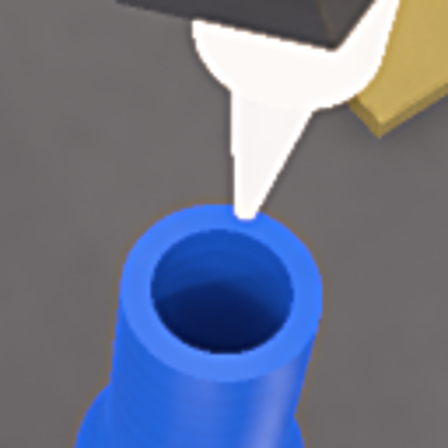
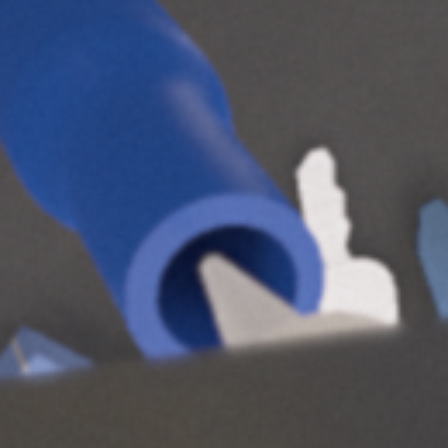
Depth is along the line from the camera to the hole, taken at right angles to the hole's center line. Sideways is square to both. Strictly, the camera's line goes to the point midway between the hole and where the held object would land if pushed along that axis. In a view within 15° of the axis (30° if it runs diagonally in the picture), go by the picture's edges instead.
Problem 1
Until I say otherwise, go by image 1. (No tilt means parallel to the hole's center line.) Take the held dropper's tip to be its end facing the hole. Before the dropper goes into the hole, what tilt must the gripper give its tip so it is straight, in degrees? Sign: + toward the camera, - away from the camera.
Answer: -3.7°
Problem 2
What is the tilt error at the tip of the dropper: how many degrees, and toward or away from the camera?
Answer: 3.7° toward the camera
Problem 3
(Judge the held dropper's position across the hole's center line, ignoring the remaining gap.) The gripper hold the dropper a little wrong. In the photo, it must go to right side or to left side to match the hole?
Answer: Left side
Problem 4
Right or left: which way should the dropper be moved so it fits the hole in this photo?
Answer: left
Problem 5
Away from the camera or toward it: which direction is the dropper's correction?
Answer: Toward the camera.
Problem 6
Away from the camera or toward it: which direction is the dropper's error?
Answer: Away from the camera.
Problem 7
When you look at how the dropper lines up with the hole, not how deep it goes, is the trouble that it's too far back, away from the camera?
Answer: Yes
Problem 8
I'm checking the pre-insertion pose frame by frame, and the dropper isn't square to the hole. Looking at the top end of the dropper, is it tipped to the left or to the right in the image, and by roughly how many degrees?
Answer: To the right, about 1.7°
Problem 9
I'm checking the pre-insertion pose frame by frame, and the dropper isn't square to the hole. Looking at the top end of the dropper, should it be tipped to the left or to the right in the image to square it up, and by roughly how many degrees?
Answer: To the left, about 1.7°
